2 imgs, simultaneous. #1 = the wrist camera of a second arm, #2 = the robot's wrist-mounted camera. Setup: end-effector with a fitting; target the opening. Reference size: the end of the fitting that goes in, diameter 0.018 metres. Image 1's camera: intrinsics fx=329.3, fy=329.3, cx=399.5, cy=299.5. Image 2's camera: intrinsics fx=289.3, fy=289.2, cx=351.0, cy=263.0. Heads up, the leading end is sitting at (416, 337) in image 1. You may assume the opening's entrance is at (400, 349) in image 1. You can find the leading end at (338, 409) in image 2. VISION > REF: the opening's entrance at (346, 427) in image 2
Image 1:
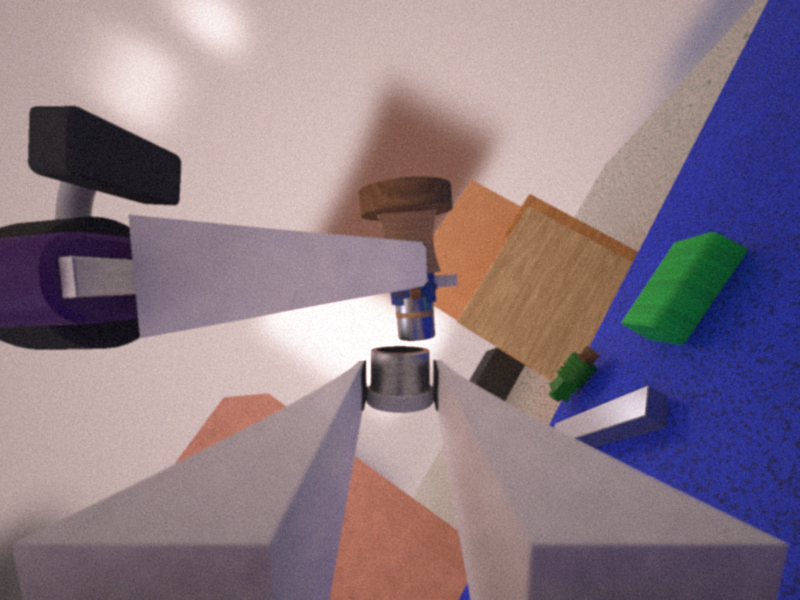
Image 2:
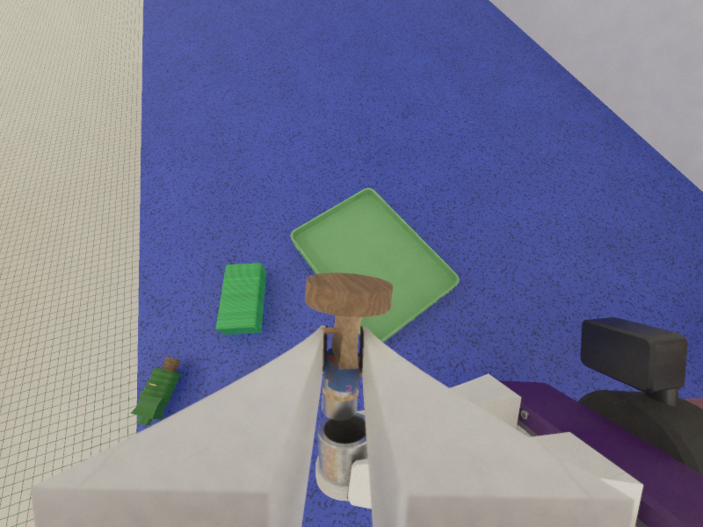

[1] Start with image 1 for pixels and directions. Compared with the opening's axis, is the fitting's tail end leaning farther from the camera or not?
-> no

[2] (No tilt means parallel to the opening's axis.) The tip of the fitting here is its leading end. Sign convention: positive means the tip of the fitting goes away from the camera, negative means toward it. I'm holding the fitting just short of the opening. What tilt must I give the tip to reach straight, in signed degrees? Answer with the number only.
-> -5
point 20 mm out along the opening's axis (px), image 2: (345, 388)
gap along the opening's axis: 5.1 mm
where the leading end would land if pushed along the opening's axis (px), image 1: (416, 348)

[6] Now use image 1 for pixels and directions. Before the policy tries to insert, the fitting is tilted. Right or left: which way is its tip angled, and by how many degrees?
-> Right, 5 degrees

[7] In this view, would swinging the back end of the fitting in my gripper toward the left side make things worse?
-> Yes
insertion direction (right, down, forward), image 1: [0.00, 1.00, 0.01]

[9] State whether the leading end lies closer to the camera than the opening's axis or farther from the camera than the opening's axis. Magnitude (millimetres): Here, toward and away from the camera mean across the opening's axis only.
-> farther, 2.6 mm

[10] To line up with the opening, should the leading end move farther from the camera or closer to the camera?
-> closer
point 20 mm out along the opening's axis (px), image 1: (400, 305)
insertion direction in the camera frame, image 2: [0.02, 1.00, 0.09]
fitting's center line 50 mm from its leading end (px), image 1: (407, 228)
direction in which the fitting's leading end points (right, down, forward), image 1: [0.09, 0.99, 0.10]
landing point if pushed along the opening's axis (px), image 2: (339, 418)

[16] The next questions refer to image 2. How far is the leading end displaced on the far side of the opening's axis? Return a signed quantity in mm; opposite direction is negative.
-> +7.4
